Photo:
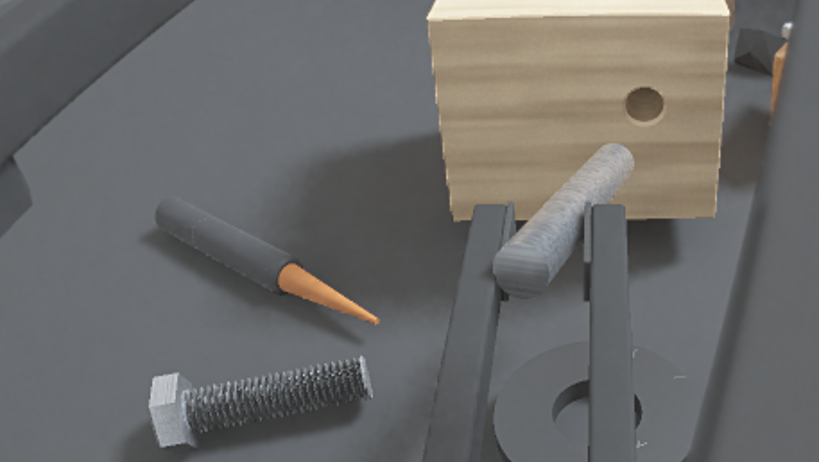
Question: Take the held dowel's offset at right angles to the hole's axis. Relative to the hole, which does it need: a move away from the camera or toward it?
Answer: toward
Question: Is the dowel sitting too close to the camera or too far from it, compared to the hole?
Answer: Too far
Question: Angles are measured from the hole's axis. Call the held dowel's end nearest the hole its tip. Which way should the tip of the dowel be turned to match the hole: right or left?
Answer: Left
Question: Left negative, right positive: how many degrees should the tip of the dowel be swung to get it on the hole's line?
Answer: -13°
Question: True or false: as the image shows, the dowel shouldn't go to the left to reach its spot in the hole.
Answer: True
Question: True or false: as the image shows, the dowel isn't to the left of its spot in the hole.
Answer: False
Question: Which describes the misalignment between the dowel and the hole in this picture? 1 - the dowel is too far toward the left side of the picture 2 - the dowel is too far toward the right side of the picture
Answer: 1
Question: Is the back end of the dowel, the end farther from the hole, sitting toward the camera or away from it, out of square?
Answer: Toward the camera
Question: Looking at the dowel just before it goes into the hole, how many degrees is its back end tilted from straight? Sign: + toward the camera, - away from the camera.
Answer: +17°
